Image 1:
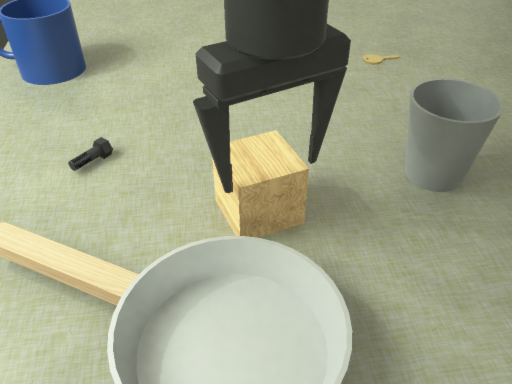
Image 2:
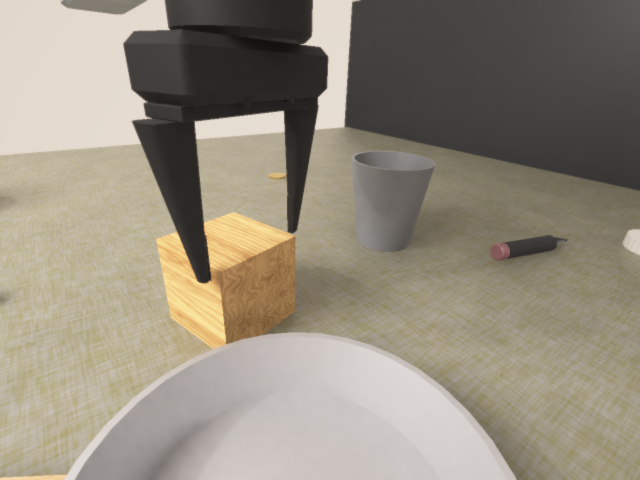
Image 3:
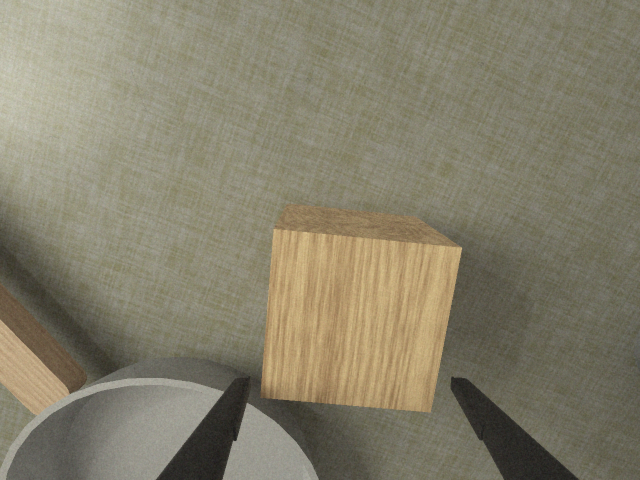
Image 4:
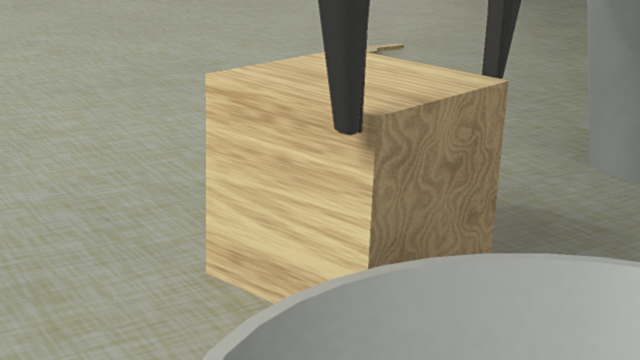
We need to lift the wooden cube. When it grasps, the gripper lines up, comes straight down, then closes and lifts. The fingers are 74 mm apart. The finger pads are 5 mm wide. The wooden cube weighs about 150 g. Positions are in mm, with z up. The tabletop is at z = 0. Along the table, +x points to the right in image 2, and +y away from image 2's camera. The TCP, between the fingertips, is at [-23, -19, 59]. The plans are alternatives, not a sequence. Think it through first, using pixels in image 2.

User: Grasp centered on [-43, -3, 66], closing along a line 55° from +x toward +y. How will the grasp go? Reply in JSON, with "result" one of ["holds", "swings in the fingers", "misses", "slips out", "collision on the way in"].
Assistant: Open fingertips: [178, 253] and [266, 215]
Their height above the table: 66 mm
Way in: clear.
Between the pads: nothing. They close 3 mm short of it.
Answer: {"result": "misses"}

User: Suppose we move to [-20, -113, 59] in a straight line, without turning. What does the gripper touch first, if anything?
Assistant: Path of the gripper's tip: [254, 253] to [222, 370]
Height above the table: 59 mm to 59 mm
After 9 mm, a finger hits the wooden cube at [286, 232].
Answer: The wooden cube
